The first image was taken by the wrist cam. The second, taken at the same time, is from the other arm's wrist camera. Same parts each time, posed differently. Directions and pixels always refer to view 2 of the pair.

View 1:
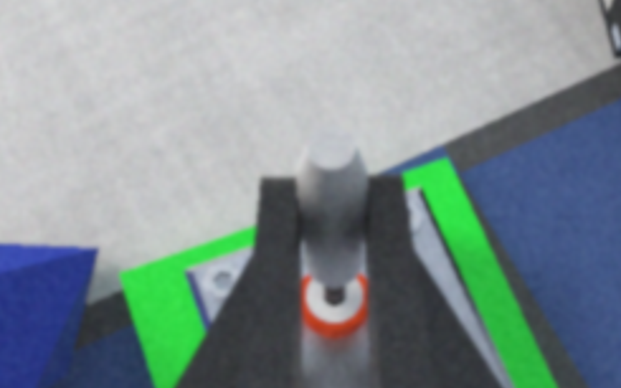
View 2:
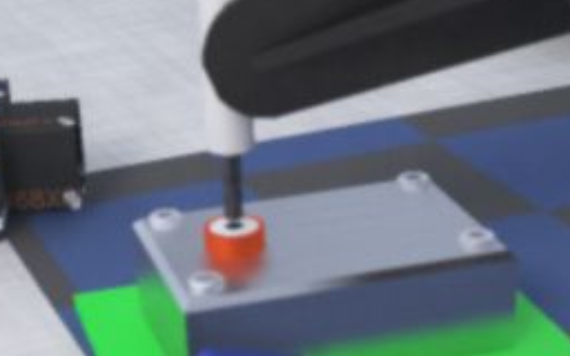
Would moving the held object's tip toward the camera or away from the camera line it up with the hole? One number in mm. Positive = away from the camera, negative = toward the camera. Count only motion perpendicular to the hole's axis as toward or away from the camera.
0.0

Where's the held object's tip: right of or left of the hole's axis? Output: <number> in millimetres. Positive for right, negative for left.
0.1

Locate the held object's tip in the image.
(234, 219)

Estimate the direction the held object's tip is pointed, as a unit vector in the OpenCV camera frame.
[0.07, 0.88, 0.47]

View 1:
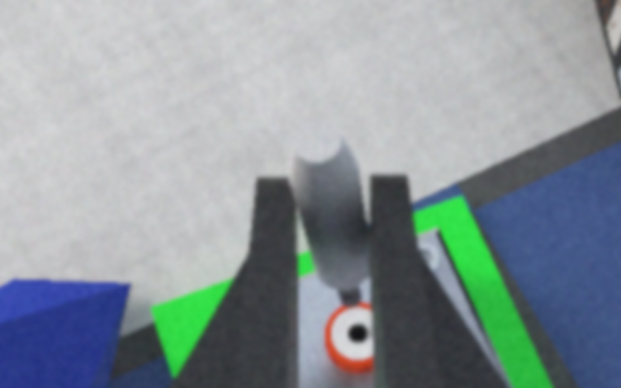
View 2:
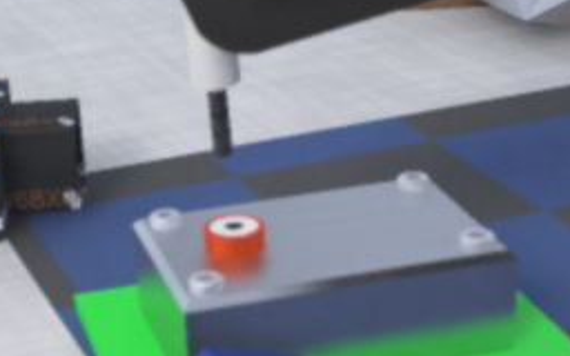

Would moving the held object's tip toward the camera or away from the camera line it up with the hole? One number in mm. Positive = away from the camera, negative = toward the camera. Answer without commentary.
1.2

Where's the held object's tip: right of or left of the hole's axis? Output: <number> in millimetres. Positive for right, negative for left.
-1.2

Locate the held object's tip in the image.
(223, 155)

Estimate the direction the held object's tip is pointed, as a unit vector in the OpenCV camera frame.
[0.12, 0.83, 0.54]
